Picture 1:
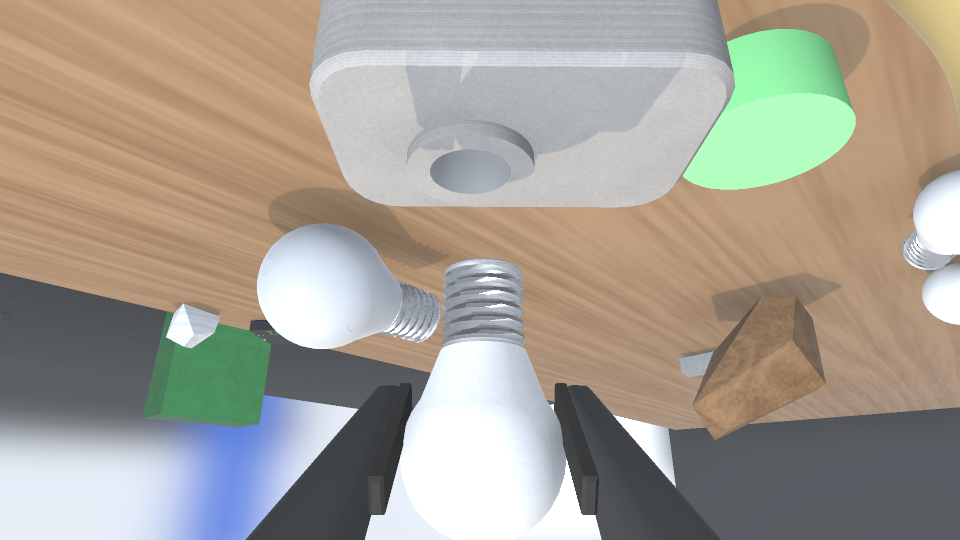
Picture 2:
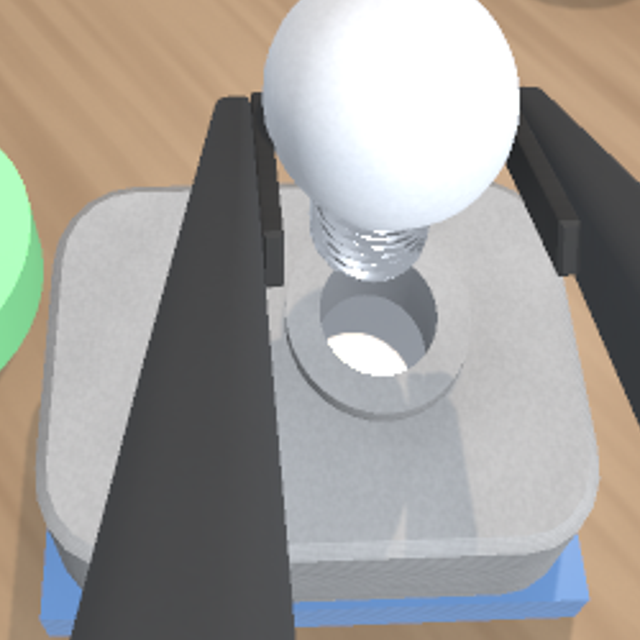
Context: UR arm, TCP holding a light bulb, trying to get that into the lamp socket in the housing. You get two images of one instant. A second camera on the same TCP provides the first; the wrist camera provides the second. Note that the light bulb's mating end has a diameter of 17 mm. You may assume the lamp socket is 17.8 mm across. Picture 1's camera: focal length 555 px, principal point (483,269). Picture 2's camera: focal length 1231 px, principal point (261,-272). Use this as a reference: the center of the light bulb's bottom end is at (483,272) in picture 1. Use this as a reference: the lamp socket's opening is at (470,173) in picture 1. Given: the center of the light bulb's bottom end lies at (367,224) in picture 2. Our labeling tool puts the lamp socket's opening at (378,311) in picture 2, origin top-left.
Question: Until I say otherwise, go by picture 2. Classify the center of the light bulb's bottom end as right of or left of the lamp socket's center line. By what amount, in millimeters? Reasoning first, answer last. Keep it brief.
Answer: Leading end at (367,224), lamp socket at (378,311)
Gap along the axis ≈ 21.8 mm
Pushed straight in, it lands at (357,285)
Its miss has a component of 25.2 px left
Scale that way ≈ 6.71 px/mm
Offset = 25.2 / 6.71 = 3.8 mm
Answer: Left, 3.8 mm
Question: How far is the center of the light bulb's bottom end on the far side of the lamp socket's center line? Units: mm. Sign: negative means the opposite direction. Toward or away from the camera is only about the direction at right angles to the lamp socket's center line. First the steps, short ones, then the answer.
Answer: Picture 2: leading end at (367,224), lamp socket at (378,311)
Picture 1: leading end at (483,272), lamp socket at (470,173)
Let g be the gap along the axis, d the offset away from picture 2's camera, and s the offset to the right in picture 2
s ≈ -3.8 mm
In picture 2 it looks 10.5 mm out along the axis: 0.35 g + 0.94 d + 0.02 s = 10.5
In picture 1 it looks 20.5 mm out along the axis: 0.84 g + 0.52 d - 0.14 s = 20.5
Solving: g = 21.8 mm, d = 3.1 mm
Answer: 3.1
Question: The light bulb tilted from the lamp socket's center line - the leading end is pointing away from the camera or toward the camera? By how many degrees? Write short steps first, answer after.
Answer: Leading end at (367,224)
50 mm back along its center line: (400,28)
If it were straight, that would be at (400,32)
The difference has a component of 3.8 px away from the camera
At about 7.74 px/mm, that's 3.8 / 7.74 = 0.5 mm
Its tail end leans asin(0.5 / 50) = 1° that way, so its leading end points toward the camera
Answer: Toward, 1°
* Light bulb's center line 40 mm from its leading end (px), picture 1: (483,475)
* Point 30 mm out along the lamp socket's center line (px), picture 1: (469,303)
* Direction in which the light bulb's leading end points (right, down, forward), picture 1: [0.00, -0.93, 0.38]
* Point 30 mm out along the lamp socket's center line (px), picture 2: (395,226)
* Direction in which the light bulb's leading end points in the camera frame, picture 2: [-0.01, 0.72, 0.70]
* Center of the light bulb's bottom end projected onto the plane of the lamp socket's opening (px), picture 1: (483,182)
